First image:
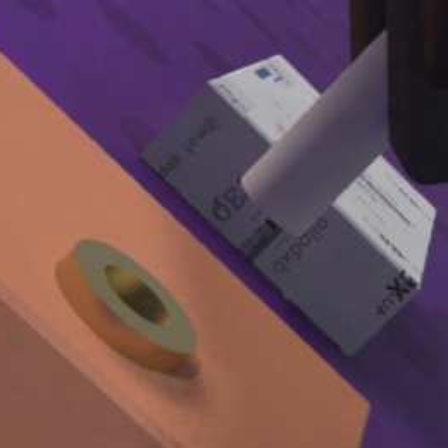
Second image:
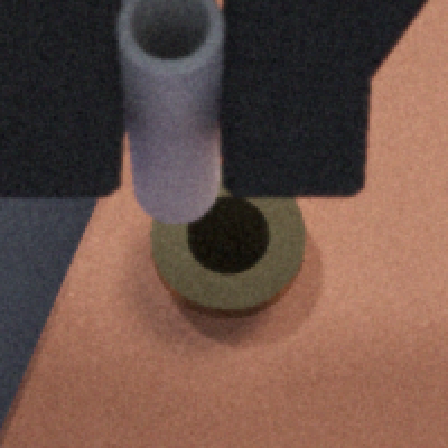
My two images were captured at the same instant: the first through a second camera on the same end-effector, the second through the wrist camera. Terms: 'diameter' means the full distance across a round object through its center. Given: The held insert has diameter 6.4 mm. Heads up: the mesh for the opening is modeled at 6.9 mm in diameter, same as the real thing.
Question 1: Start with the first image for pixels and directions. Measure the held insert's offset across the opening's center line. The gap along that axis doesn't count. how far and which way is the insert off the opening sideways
3 mm right
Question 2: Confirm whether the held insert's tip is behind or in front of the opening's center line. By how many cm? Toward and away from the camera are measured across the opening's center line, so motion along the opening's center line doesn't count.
In front, 0.3 cm
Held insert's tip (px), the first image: (271, 206)
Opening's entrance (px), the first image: (137, 295)
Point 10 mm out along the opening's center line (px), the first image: (219, 211)
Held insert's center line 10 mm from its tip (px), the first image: (360, 115)
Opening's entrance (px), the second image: (228, 235)
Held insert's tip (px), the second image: (175, 184)
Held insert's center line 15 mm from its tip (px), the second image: (172, 94)
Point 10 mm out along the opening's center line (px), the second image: (230, 188)
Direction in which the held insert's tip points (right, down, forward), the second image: [0.02, 0.23, 0.97]
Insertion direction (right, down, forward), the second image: [0.02, 0.23, 0.97]
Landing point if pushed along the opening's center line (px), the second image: (178, 250)
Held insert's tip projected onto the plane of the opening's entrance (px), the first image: (152, 328)
